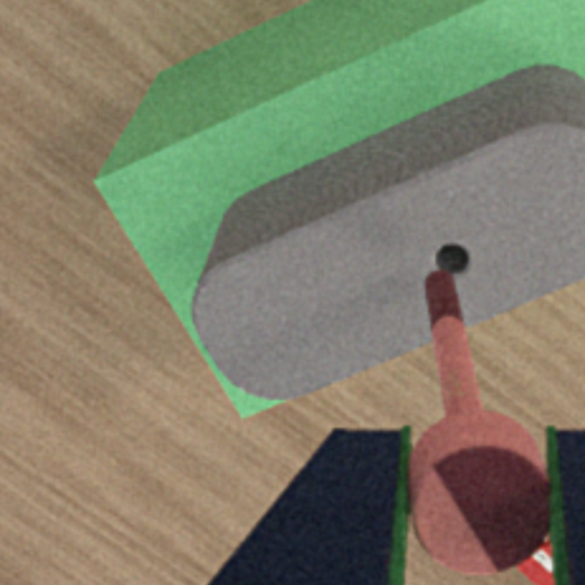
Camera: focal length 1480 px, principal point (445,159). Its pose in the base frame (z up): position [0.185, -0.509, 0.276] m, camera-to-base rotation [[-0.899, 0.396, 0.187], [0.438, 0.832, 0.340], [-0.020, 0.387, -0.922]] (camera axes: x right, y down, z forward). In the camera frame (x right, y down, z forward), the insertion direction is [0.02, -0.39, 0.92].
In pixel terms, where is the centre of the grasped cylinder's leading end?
(439,284)
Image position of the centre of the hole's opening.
(452,260)
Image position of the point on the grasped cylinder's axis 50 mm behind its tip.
(469,440)
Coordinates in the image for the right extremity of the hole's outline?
(468,261)
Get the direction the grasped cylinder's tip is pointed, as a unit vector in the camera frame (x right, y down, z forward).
[-0.07, -0.26, 0.96]
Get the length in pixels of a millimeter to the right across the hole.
6.8
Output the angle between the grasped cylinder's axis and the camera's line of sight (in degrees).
20.5°
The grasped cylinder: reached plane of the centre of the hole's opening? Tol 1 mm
no
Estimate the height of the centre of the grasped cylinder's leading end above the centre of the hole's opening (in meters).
0.0070 m
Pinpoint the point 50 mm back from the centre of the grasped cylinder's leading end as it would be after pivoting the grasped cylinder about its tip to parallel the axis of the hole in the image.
(428,492)
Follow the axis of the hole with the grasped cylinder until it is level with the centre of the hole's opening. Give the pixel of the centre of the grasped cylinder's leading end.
(440,262)
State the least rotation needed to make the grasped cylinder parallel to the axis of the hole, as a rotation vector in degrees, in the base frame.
[-4, 8, 0]
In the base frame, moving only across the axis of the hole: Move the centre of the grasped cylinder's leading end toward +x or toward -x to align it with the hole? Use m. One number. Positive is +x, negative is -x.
-0.0016
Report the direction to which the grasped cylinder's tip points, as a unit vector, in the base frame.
[0.14, 0.08, -0.99]
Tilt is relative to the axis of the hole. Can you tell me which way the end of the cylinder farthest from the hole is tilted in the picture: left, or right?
Right
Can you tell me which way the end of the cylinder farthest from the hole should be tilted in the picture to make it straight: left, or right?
Left
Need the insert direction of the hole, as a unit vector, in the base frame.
[0.00, 0.00, -1.00]
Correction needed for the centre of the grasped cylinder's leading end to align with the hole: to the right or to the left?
right
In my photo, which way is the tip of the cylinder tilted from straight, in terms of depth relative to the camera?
Away from the camera
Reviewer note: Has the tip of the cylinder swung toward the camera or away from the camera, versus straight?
The tip has swung 7.7° away from the camera.
